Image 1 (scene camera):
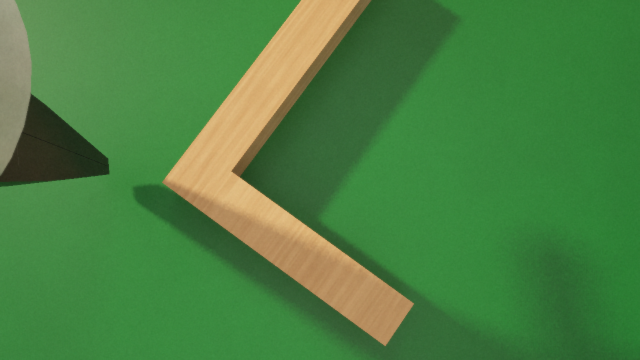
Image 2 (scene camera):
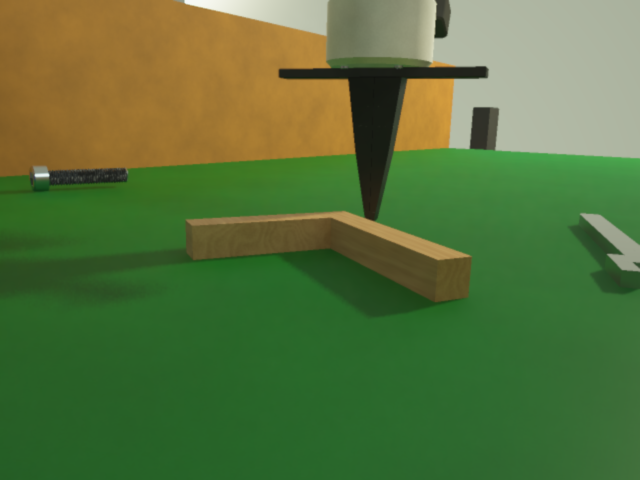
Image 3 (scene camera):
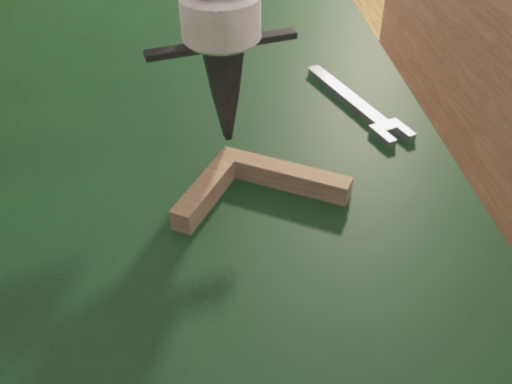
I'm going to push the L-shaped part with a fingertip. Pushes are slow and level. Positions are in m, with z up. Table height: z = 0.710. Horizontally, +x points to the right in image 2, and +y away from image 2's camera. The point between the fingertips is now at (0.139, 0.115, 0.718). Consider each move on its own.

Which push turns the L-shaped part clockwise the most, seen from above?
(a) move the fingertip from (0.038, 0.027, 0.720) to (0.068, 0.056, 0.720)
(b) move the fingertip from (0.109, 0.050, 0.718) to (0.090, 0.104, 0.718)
(a)

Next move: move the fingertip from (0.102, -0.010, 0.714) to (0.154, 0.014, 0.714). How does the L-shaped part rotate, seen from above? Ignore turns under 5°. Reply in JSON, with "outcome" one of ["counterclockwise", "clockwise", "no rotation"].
{"outcome": "counterclockwise"}

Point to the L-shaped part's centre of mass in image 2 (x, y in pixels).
(329, 242)

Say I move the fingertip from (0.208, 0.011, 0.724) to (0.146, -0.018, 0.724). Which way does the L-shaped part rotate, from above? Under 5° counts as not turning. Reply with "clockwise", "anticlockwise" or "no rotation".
clockwise

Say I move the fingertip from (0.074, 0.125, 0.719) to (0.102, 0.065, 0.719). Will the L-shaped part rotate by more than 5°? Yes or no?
No

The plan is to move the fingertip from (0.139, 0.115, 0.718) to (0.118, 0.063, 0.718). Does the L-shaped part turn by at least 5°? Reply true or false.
true
